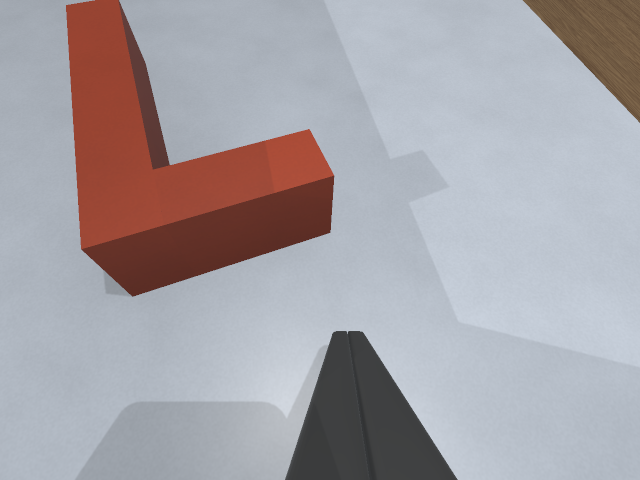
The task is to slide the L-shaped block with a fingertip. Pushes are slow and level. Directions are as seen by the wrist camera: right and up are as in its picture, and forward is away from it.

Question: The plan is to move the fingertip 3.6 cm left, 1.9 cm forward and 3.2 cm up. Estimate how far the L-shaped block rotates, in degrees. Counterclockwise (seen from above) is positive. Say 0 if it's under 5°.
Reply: 0

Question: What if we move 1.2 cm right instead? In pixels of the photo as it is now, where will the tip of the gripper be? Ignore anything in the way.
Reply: (398, 343)

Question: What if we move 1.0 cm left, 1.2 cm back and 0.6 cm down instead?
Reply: (302, 388)

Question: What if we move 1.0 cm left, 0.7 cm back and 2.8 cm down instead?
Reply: (305, 478)

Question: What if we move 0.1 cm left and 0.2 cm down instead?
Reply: (342, 350)
